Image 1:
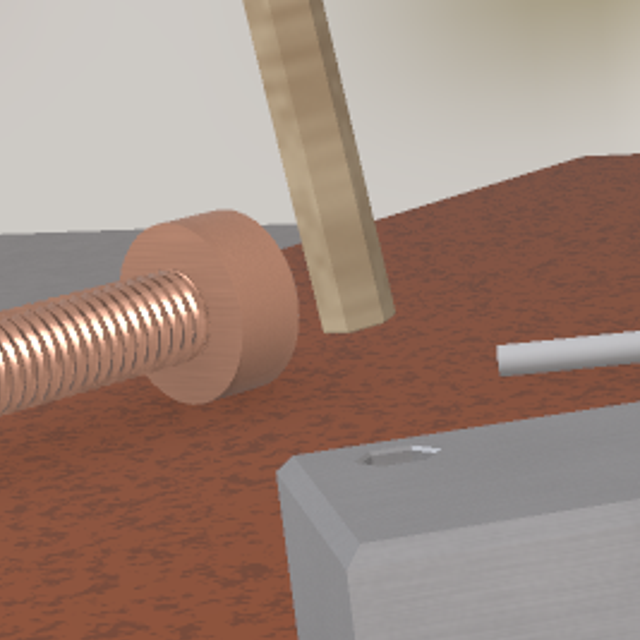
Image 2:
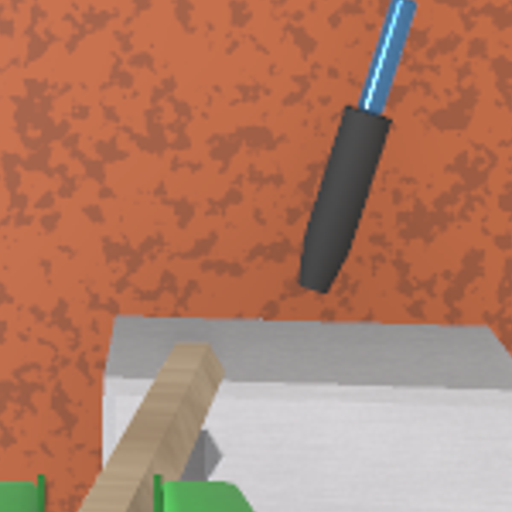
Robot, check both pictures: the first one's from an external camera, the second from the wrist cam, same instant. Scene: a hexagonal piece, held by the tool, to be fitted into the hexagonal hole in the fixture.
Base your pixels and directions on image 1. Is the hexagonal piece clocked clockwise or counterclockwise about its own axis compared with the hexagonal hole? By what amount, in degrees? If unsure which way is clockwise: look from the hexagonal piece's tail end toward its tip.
counterclockwise, 2°

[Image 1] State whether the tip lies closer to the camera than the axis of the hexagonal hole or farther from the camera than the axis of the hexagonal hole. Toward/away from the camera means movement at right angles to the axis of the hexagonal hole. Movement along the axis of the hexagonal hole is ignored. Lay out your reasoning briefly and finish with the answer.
Image 1: tip at [360, 324], hexagonal hole at [397, 455]
Image 2: tip at [192, 370], hexagonal hole at [190, 457]
Let g be the gap along the axis, d the offset away from image 1's camera, and s the offset to the right in image 1
s ≈ -2.3 mm
In image 1 it looks 14.8 mm out along the axis: 0.98 g + 0.21 d = 14.8
In image 2 it looks -11.0 mm out along the axis: 0.28 g - 0.94 d + 0.17 s = -11.0
Solving: g = 11.9 mm, d = 14.8 mm
=> farther

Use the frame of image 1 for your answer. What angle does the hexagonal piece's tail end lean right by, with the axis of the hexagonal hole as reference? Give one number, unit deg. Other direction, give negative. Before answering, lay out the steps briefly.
Tip at [360, 324]
30 mm back along its center line: [294, 49]
If it were straight, that would be at [326, 42]
The difference has a component of 32.7 px left
At about 9.39 px/mm, that's 32.7 / 9.39 = 3.5 mm
Its tail end leans asin(3.5 / 30) = 7° that way, so its tip points right
=> -7
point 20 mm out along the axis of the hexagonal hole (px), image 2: [190, 502]
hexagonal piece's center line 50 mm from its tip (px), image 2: [135, 484]
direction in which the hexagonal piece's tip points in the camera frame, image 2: [0.20, -0.16, 0.97]
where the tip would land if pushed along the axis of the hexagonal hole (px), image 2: [192, 349]
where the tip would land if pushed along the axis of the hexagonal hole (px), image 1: [372, 430]
